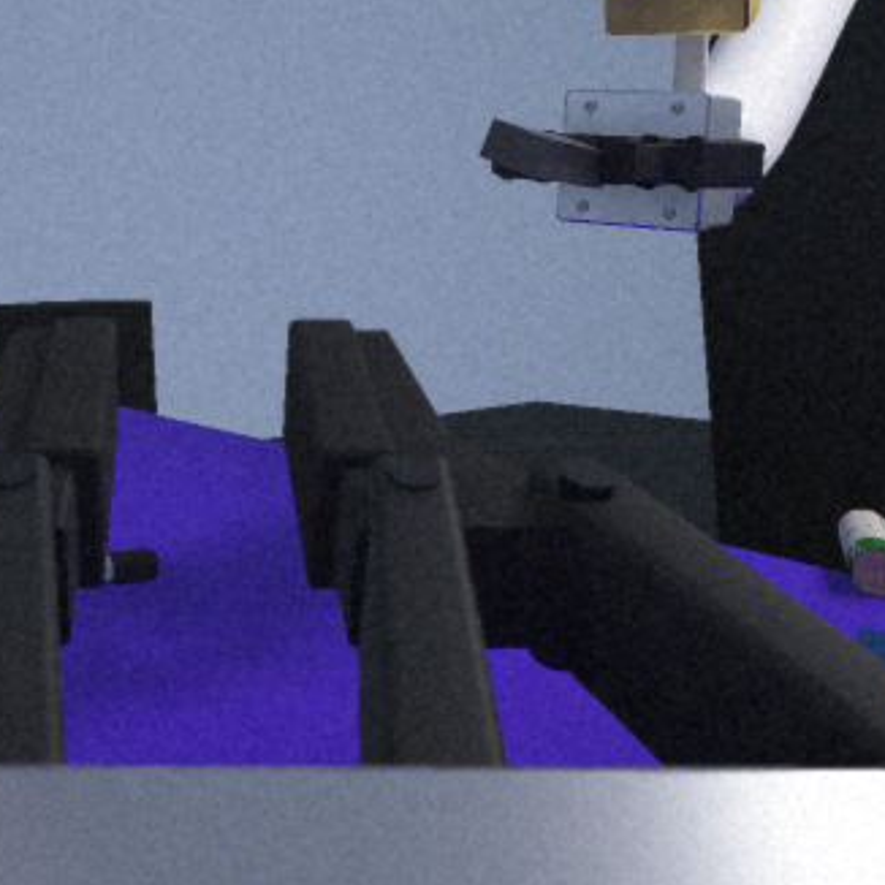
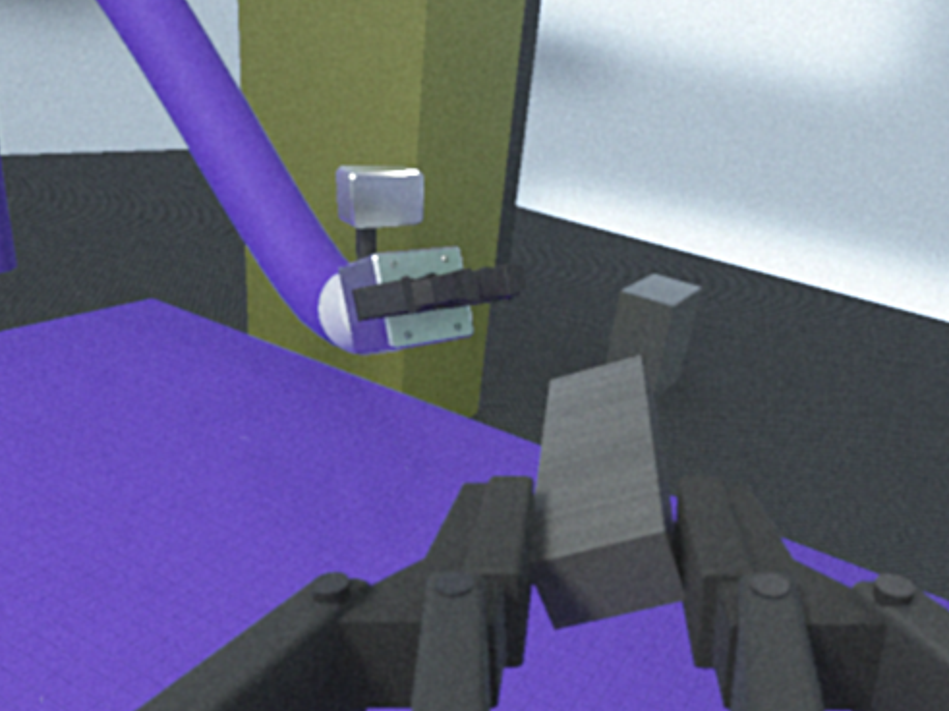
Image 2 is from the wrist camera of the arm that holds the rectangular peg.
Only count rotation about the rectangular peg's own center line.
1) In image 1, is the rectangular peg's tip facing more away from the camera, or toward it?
toward

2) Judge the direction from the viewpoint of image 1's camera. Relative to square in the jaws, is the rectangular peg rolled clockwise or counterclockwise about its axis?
clockwise

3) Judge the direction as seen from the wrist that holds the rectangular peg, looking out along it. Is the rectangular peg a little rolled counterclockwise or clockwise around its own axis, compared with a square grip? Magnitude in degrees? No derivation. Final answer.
counterclockwise, 17.7°

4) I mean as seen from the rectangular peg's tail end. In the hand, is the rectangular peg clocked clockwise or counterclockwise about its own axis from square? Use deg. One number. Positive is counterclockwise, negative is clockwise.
17.7
